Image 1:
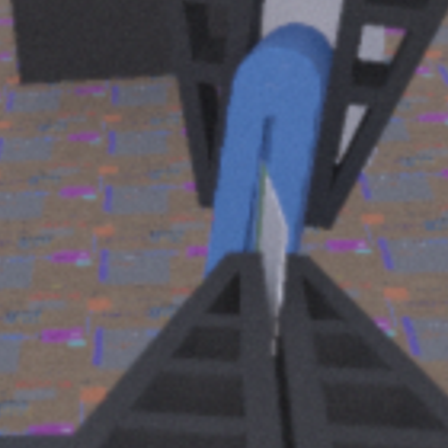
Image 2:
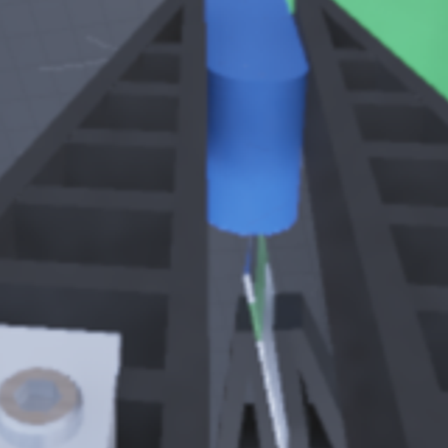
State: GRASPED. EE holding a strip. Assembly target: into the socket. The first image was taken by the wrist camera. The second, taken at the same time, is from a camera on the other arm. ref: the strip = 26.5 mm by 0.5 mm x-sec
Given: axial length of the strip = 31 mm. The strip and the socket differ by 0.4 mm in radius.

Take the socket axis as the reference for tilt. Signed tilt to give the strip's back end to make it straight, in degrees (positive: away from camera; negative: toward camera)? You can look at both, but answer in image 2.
+3°
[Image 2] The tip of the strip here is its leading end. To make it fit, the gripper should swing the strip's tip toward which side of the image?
Right
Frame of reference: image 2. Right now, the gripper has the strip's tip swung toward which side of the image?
Left
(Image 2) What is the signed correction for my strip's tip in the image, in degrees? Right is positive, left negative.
13°
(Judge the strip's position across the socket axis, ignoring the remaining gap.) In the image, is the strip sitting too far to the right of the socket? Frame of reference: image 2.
Yes
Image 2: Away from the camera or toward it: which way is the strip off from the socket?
away
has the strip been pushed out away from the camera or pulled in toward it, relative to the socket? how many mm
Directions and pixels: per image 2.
pushed out away from the camera, 2 mm
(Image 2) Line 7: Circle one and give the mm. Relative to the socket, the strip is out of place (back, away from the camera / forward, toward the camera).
Back, away from the camera, 2 mm
